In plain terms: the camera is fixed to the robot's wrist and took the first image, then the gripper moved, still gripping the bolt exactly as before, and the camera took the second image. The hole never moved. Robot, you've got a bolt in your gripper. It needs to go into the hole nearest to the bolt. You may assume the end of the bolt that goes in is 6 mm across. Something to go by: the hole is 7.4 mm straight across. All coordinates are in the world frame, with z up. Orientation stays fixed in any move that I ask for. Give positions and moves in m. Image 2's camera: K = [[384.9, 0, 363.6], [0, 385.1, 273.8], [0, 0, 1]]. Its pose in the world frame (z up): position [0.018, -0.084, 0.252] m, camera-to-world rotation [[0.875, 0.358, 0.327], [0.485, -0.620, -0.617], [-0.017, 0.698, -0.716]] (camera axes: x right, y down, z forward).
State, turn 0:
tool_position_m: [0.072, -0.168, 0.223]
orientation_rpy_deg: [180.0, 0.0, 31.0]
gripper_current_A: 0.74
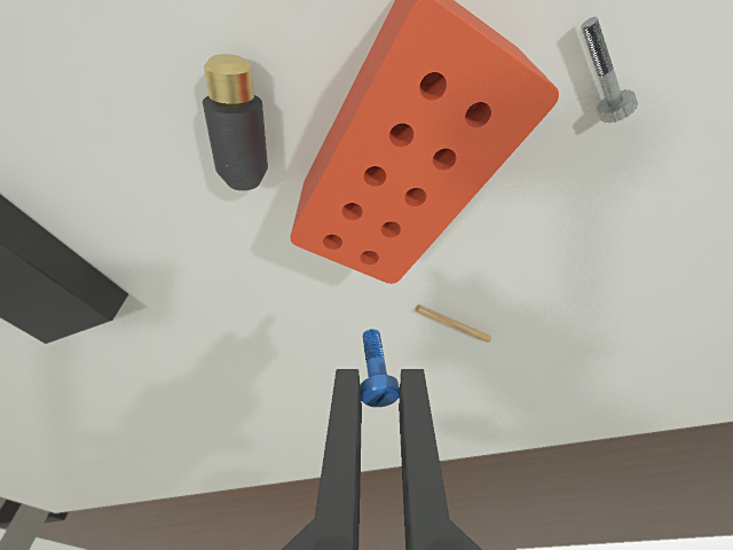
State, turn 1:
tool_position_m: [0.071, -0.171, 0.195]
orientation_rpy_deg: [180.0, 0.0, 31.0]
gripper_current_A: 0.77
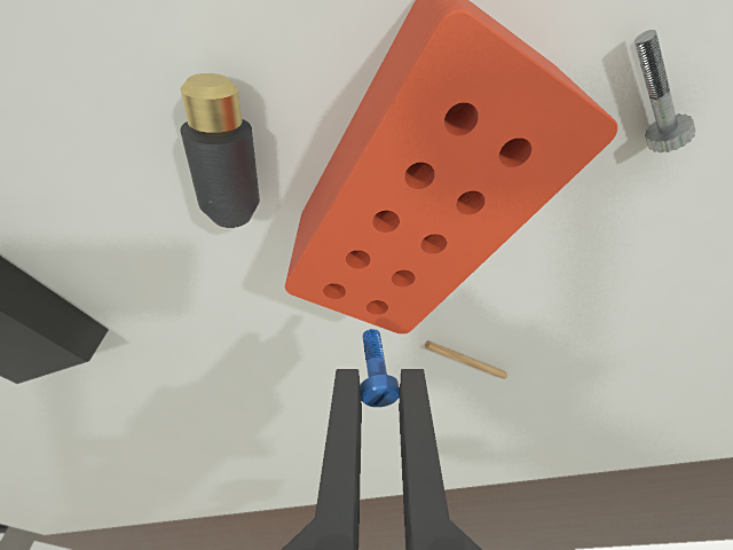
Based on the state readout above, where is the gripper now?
[0.071, -0.171, 0.195]
